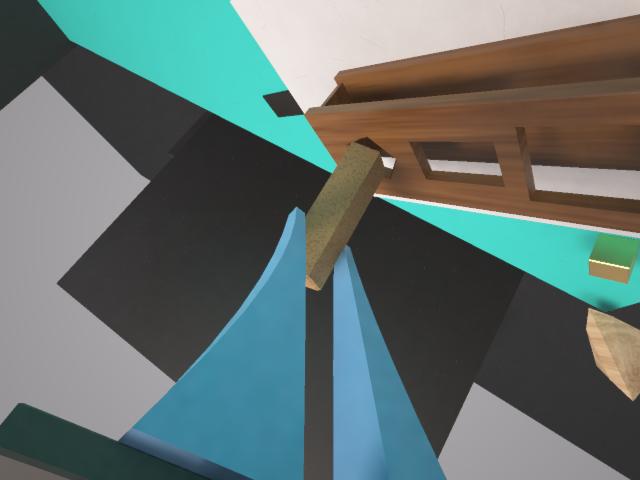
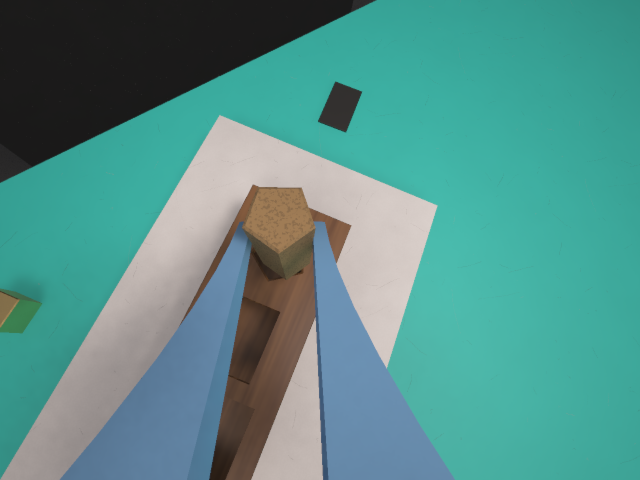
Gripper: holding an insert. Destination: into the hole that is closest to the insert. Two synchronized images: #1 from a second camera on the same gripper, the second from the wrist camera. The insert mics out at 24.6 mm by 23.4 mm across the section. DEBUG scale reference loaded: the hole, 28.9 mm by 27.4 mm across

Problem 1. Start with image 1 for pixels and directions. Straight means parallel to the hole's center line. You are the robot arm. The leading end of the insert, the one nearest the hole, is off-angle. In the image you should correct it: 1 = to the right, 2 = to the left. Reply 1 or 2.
1
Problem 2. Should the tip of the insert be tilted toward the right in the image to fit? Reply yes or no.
yes
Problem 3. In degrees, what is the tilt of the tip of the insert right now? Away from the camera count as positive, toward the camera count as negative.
+2°
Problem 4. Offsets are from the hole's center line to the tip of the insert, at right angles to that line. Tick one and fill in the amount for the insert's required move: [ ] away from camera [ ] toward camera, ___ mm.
Away from camera, 3.1 mm
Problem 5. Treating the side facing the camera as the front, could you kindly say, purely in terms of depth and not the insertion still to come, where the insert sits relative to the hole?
In front of it
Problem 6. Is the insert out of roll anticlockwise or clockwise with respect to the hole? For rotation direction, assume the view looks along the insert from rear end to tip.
Anticlockwise
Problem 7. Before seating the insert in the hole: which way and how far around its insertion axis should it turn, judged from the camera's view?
clockwise 23°
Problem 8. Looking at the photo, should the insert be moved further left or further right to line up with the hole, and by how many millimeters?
Further right, 2.6 mm
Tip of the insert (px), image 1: [366, 157]
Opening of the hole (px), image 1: [371, 158]
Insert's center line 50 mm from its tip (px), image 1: [319, 236]
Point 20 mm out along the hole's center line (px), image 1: [352, 186]
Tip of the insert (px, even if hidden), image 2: [286, 256]
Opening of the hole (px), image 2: [280, 254]
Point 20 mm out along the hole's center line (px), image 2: [280, 243]
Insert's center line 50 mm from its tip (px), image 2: [282, 232]
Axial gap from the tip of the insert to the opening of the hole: 3.5 mm
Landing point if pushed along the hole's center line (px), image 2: [286, 257]
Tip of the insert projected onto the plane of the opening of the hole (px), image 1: [369, 153]
